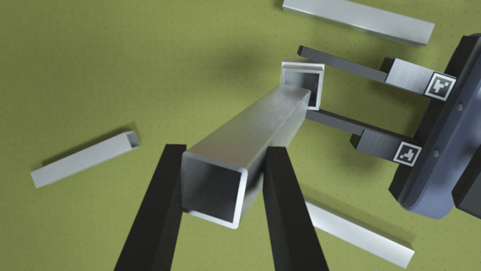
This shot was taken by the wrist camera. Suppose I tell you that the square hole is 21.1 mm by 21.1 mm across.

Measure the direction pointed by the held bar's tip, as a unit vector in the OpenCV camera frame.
[0.31, -0.28, 0.91]
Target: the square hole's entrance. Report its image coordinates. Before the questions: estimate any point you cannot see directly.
[300, 89]
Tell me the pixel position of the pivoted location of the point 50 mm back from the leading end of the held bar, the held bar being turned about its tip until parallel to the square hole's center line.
[288, 122]
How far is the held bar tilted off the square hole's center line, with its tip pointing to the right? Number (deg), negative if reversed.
8
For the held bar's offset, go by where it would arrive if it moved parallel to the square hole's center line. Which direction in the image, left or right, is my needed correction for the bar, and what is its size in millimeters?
Right, 5 mm
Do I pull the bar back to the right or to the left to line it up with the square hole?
right
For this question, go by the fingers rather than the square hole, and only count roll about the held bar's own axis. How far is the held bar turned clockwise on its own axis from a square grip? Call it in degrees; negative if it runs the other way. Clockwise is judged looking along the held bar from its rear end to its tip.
7
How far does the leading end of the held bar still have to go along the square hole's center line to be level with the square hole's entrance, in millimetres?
Can't tell exactly from nearly end-on: roughly 0 to 14 mm. A side view would settle it.
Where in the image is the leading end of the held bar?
[292, 102]
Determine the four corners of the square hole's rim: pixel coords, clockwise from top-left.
[285, 71], [319, 73], [316, 107], [282, 104]
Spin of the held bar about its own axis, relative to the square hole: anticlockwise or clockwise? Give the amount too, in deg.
clockwise, 7°
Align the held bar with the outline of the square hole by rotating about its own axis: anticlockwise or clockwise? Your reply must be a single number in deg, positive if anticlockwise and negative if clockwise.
7
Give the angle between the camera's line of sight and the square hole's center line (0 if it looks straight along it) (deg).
10°
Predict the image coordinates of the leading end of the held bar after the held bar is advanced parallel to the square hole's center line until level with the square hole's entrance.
[292, 101]
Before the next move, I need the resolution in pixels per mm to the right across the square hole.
1.6
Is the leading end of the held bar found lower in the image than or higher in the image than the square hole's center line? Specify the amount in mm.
lower, 8 mm
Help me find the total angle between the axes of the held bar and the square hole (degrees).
8°
